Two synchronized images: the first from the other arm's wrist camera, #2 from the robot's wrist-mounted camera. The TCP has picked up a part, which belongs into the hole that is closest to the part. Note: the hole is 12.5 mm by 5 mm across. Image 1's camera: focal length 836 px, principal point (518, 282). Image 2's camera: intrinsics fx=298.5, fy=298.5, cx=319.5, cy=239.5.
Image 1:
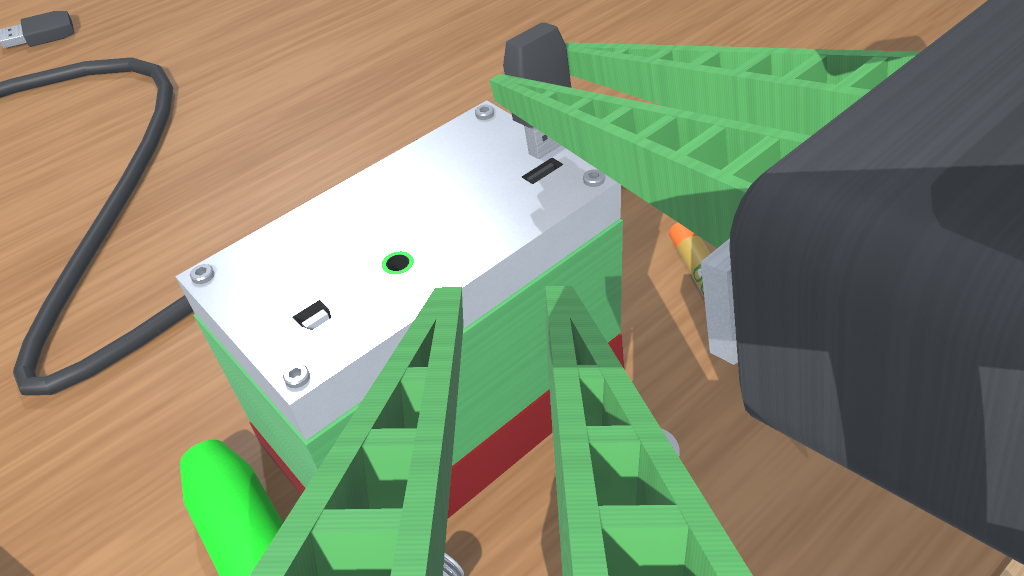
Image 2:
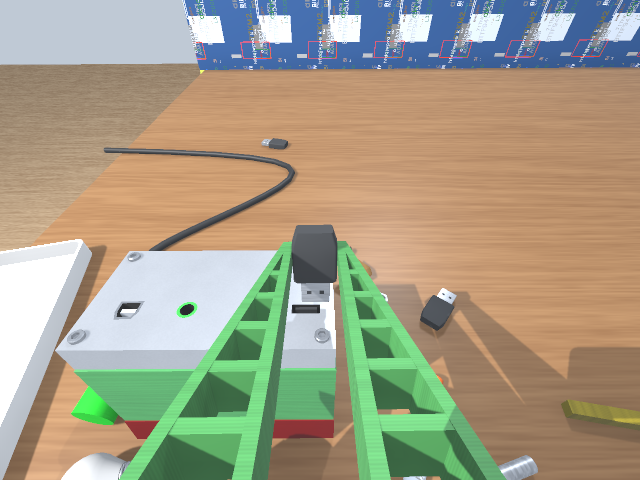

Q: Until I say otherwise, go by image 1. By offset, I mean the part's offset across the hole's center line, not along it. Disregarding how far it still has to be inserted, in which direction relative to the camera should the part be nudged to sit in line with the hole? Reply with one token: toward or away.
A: toward

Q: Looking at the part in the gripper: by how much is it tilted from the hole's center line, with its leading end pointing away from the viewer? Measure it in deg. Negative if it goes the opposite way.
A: -4.8

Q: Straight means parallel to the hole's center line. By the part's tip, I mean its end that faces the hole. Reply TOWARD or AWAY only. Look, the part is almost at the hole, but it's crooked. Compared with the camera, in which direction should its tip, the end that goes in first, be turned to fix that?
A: AWAY

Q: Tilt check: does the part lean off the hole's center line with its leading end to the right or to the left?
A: right
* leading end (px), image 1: (548, 147)
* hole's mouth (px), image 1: (542, 170)
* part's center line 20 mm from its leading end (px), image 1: (539, 86)
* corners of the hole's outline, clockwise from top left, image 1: (520, 176), (552, 157), (564, 164), (532, 184)
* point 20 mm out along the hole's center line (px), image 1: (538, 113)
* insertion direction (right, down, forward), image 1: [0.07, 0.69, 0.72]
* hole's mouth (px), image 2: (305, 308)
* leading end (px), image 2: (315, 298)
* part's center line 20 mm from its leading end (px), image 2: (314, 261)
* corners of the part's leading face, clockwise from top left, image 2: (302, 295), (329, 294), (329, 302), (301, 302)
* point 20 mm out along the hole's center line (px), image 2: (304, 277)
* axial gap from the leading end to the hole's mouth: 4.9 mm
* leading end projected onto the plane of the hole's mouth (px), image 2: (315, 305)
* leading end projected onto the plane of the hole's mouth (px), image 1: (549, 161)
